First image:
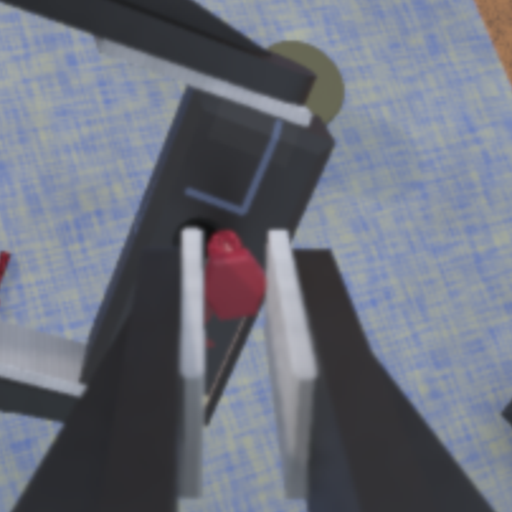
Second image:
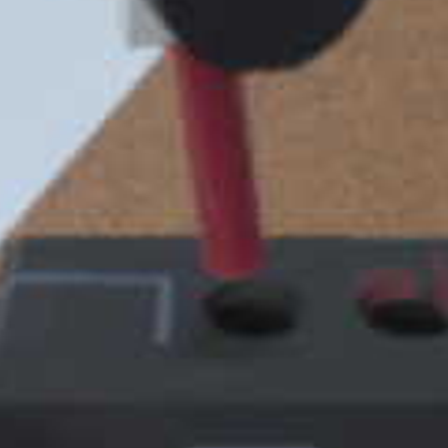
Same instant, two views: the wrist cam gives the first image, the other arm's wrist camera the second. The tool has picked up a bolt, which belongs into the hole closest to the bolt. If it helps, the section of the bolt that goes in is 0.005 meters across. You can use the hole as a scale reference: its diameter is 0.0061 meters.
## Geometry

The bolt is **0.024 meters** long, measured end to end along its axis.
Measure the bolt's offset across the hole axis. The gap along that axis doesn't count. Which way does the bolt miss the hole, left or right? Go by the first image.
right
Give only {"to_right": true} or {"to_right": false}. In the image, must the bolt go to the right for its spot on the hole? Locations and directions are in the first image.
{"to_right": false}
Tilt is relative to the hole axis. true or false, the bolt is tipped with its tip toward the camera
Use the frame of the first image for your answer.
false
